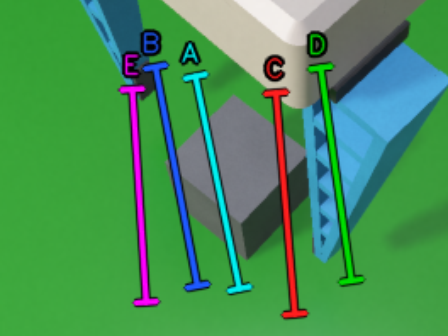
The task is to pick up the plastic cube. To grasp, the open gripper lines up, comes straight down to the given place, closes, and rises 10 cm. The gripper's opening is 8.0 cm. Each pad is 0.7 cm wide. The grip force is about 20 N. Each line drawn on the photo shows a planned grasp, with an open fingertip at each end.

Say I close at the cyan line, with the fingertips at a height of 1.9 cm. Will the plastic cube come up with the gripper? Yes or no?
No
